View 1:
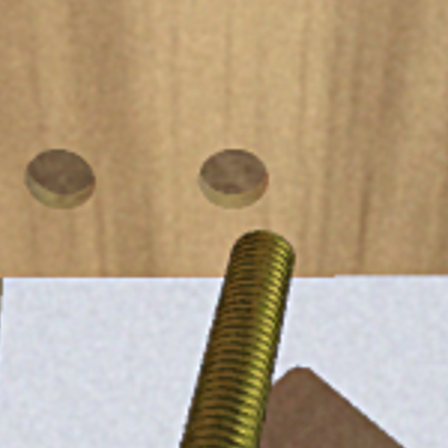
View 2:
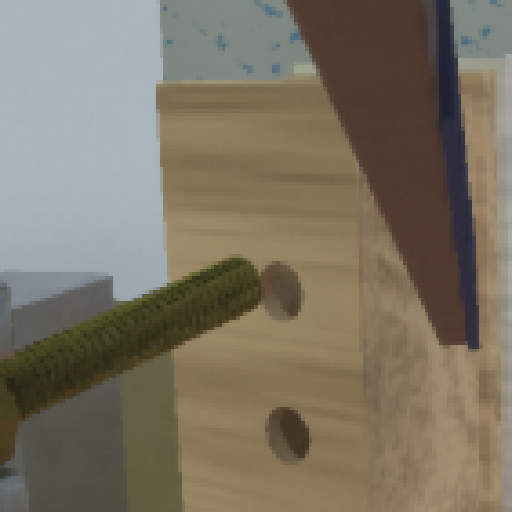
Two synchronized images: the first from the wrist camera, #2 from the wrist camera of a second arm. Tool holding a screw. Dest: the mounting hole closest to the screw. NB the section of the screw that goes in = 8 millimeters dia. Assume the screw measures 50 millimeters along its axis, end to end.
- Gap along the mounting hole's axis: 10.9 mm
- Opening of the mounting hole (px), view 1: (233, 179)
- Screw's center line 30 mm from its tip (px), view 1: (224, 427)
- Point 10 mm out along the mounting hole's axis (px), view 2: (231, 303)
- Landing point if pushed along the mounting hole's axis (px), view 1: (260, 204)
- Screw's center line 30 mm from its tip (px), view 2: (72, 361)
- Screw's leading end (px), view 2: (243, 282)
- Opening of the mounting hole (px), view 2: (280, 292)
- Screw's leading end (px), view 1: (263, 255)
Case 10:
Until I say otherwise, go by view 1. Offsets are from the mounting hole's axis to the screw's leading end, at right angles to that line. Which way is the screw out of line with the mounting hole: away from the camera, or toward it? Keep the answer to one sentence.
It is out of line away from the camera.
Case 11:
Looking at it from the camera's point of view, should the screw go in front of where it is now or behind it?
front
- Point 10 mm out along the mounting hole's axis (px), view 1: (234, 226)
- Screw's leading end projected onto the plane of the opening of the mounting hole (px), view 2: (297, 270)
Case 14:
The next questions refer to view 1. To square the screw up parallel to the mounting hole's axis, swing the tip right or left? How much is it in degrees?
Left, 9°
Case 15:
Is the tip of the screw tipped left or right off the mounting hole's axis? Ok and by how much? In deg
Right, 9°
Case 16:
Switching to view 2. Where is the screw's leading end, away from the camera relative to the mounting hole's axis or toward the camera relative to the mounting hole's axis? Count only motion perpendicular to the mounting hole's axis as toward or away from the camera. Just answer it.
Toward
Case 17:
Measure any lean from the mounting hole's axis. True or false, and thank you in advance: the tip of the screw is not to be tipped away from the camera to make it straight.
False
